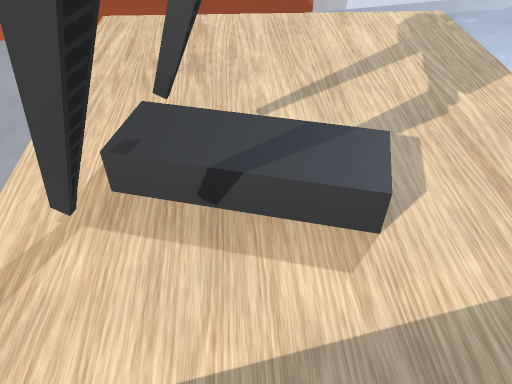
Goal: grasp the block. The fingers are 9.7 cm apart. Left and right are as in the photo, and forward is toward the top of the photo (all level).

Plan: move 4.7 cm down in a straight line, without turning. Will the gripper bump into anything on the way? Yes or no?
Yes
